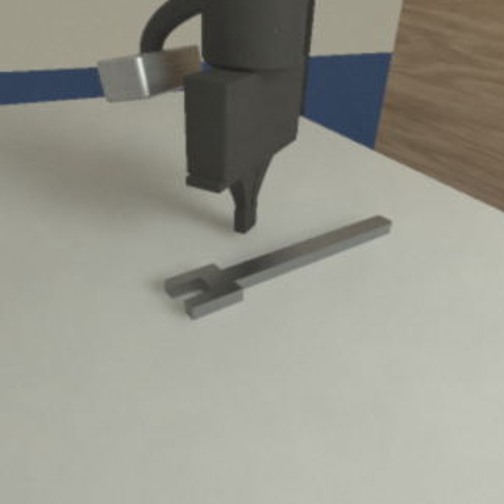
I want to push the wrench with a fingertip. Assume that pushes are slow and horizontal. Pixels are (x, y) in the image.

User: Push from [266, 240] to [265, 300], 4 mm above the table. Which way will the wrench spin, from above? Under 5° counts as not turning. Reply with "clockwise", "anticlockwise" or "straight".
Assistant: anticlockwise
